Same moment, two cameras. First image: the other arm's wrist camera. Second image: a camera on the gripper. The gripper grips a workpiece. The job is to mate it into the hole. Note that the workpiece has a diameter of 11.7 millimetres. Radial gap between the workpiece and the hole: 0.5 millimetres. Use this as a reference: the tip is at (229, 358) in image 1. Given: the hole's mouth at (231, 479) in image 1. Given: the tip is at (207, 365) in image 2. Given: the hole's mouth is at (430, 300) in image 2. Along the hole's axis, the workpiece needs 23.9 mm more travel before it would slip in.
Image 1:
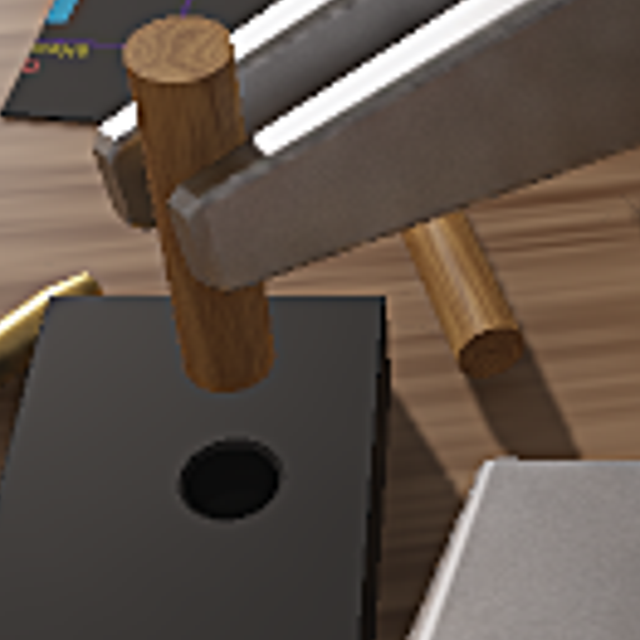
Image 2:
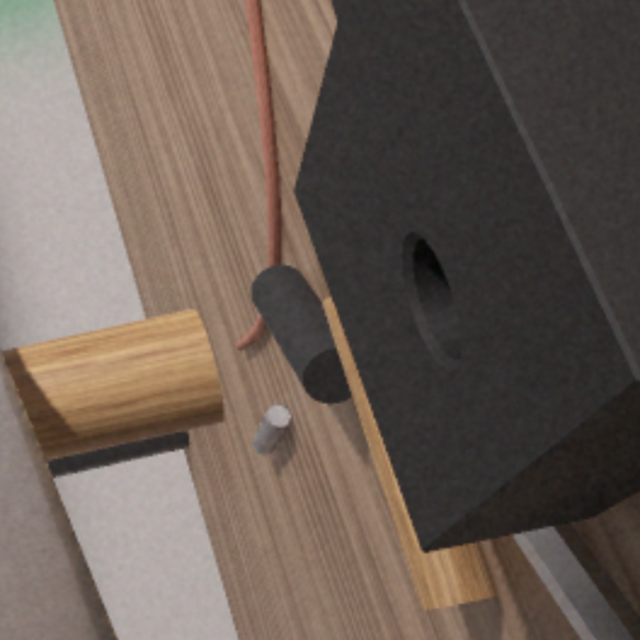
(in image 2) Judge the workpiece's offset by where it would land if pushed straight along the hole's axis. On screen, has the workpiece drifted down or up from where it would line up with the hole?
Down
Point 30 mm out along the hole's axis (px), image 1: (206, 336)
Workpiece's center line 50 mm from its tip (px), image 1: (180, 61)
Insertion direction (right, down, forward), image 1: [-0.05, 0.72, 0.70]
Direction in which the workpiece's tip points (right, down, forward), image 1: [-0.05, 0.72, 0.70]
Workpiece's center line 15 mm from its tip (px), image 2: (64, 396)
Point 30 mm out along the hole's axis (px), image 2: (144, 363)
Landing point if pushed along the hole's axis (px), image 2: (440, 314)
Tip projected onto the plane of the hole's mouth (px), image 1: (247, 471)

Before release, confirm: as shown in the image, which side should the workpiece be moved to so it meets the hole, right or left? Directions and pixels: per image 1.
Left

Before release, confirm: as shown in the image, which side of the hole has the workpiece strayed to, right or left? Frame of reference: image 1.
Right
